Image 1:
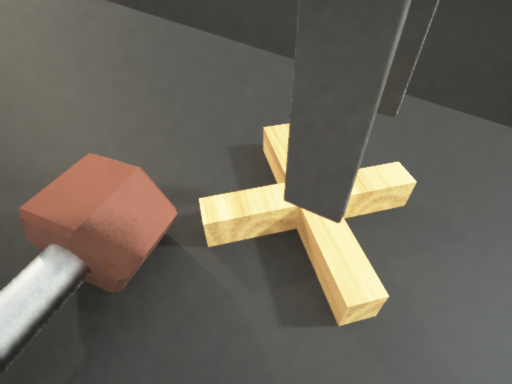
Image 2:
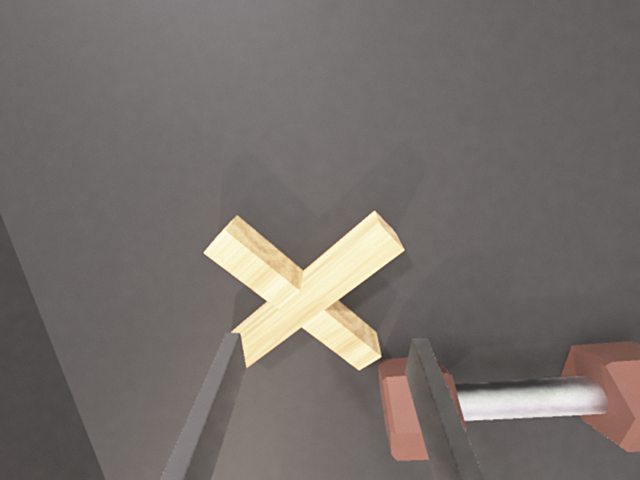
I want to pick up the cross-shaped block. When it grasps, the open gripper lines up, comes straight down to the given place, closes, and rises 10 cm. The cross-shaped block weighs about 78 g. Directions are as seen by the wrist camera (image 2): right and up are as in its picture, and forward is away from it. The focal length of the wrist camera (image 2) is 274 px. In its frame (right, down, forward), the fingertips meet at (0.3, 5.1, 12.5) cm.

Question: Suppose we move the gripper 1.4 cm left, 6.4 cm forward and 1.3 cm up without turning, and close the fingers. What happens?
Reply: It's held firmly, and lifts cleanly.
